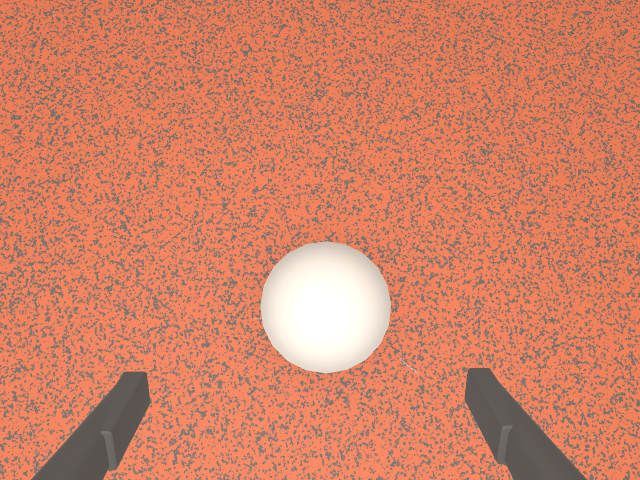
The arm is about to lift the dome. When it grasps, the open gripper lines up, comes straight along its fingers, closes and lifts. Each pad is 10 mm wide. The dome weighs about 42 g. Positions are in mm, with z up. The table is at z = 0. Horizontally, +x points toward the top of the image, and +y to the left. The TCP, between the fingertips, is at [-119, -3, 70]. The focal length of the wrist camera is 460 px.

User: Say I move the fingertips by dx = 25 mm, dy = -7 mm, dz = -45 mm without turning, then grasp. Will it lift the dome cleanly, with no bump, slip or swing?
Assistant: No.
